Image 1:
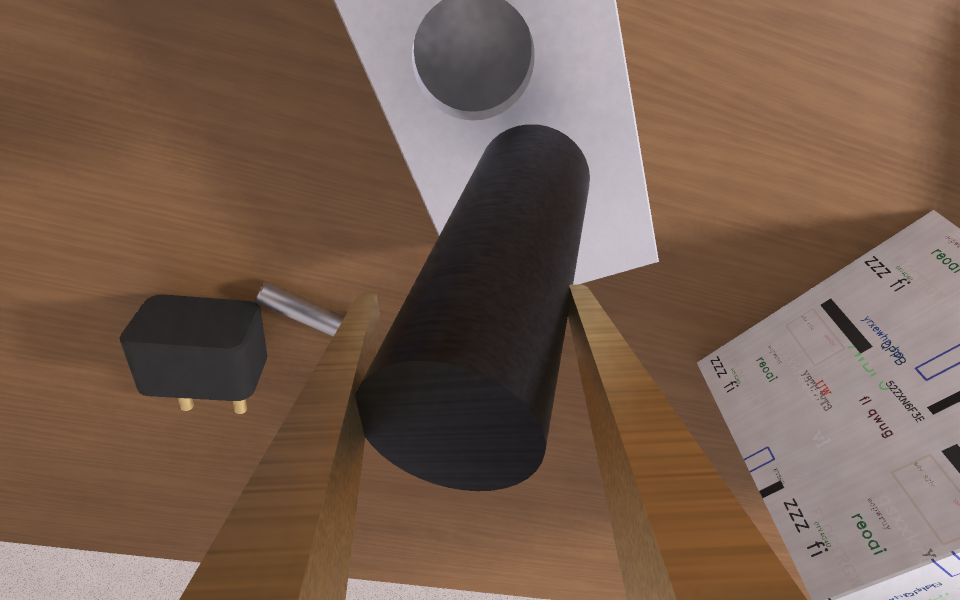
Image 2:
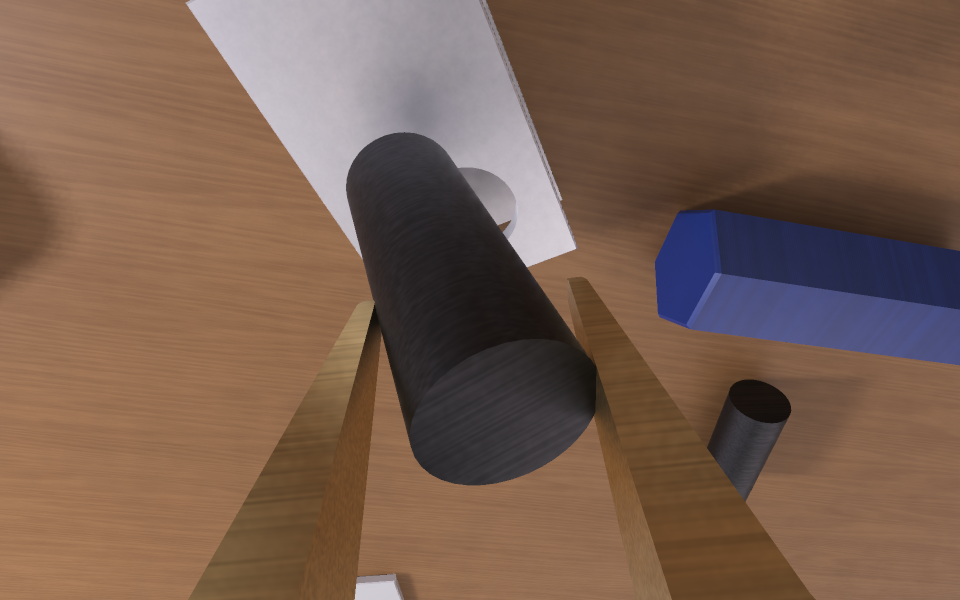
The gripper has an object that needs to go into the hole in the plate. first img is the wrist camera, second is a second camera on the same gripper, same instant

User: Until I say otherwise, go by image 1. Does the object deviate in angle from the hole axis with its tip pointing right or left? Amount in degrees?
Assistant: right, 15°
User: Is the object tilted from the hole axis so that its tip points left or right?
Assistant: right
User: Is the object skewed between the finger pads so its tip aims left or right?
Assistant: right
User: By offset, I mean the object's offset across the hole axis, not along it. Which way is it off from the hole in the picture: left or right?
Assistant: Right
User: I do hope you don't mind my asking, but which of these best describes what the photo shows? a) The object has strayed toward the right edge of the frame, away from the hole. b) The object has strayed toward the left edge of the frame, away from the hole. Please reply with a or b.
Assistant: a
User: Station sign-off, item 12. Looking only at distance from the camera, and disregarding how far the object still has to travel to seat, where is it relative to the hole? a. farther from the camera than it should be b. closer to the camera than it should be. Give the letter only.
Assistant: a
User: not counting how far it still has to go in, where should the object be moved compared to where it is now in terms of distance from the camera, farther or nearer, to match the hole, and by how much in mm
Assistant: nearer, 19.9 mm
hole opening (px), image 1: (473, 60)
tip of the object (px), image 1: (533, 178)
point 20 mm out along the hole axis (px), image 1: (476, 91)
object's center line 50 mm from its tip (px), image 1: (475, 347)
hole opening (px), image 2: (466, 215)
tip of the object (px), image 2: (403, 187)
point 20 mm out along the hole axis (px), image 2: (468, 260)
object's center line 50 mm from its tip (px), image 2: (473, 340)
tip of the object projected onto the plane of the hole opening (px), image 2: (408, 150)
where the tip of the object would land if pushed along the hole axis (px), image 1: (524, 142)
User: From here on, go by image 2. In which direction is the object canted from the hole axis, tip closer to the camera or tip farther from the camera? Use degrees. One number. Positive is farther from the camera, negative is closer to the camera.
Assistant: +4
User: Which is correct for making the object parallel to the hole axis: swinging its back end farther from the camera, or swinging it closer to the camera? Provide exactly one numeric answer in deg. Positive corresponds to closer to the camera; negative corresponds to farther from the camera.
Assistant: -4
